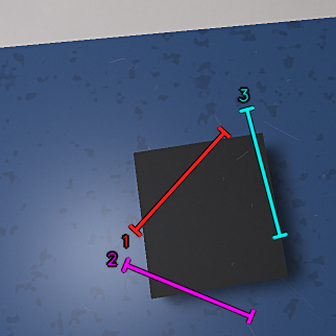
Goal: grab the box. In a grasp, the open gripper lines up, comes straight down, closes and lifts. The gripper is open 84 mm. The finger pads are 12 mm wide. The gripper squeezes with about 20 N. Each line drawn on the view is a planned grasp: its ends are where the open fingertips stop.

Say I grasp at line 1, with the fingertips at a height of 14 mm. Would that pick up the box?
No.
